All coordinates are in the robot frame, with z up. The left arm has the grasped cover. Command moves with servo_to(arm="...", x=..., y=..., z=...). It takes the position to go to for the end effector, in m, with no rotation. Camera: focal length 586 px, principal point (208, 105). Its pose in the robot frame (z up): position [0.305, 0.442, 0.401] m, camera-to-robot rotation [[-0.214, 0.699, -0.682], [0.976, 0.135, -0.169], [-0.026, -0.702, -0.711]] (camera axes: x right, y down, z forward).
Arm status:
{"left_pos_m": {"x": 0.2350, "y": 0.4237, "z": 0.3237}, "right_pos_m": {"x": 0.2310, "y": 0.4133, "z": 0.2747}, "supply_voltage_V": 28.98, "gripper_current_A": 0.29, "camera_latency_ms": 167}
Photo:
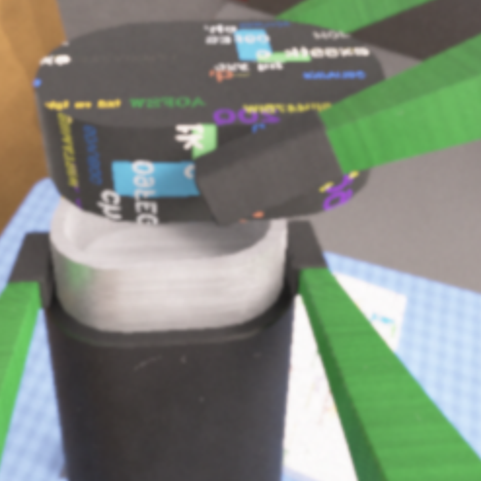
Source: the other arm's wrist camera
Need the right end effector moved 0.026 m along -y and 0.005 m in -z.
servo_to(arm="right", x=0.2310, y=0.3873, z=0.2697)
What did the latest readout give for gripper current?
0.29 A
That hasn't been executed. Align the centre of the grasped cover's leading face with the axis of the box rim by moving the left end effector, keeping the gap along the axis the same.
servo_to(arm="left", x=0.2207, y=0.4109, z=0.3173)
